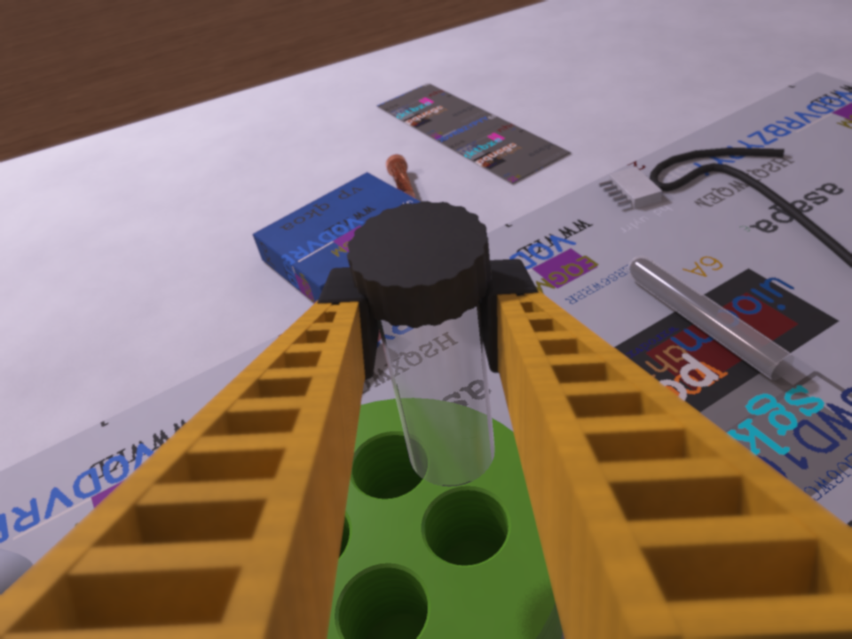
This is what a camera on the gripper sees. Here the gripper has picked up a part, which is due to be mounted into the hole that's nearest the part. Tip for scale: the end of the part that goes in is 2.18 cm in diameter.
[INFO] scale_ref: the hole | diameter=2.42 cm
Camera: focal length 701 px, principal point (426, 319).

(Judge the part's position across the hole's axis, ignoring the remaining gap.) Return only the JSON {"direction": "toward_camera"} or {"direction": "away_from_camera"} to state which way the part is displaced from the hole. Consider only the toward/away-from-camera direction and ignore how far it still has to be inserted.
{"direction": "away_from_camera"}
